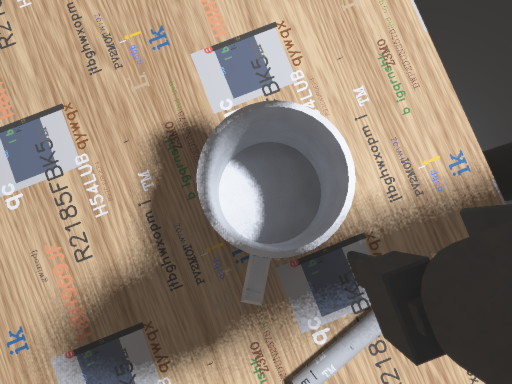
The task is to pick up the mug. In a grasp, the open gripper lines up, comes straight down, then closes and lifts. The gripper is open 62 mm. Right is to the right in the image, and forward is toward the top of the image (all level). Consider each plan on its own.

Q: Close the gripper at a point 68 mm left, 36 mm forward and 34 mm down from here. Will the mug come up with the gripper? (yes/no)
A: no

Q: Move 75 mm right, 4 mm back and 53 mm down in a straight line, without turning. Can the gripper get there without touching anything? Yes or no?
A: Yes

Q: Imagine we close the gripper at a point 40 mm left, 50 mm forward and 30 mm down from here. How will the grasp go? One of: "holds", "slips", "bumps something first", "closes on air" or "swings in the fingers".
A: holds

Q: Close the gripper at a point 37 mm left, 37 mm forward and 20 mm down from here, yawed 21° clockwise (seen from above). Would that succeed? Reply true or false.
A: true

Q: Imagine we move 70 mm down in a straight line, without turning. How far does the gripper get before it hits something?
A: All the way

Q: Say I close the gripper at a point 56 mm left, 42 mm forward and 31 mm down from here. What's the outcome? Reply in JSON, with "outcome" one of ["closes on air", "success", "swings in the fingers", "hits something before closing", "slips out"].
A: {"outcome": "success"}

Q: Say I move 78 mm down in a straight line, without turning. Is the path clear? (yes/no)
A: yes

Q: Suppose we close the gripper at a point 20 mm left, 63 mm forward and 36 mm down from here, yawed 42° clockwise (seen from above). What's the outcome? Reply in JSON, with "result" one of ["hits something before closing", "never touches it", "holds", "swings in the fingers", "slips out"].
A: {"result": "hits something before closing"}

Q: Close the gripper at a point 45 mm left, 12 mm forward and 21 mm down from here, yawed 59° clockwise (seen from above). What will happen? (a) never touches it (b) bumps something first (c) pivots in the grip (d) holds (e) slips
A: d

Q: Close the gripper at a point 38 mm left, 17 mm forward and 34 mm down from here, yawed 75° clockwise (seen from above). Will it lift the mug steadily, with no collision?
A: Yes

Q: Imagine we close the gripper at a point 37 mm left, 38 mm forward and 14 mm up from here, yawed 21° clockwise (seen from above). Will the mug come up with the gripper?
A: No

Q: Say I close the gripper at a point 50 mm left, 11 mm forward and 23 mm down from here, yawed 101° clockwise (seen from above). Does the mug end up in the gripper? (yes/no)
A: yes
